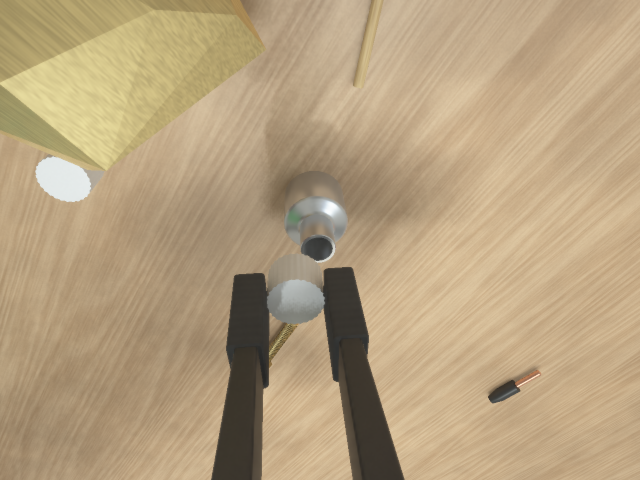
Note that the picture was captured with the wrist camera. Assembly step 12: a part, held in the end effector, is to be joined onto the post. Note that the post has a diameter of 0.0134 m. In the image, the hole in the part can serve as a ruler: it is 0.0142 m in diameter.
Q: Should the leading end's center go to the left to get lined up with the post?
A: no

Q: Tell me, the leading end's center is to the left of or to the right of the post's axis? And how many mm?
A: left, 8.8 mm

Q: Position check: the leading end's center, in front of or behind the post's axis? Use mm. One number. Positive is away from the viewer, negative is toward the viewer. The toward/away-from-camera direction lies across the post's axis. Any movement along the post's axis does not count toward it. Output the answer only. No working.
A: 3.4

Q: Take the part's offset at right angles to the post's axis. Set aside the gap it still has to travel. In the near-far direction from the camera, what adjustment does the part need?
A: Move it nearer the camera.
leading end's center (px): [295, 275]
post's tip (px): [318, 249]
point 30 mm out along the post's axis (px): [322, 306]
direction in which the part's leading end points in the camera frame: [-0.08, -0.54, 0.84]

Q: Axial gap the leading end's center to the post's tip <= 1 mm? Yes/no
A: no
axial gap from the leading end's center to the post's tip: 10.3 mm
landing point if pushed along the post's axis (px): [295, 257]
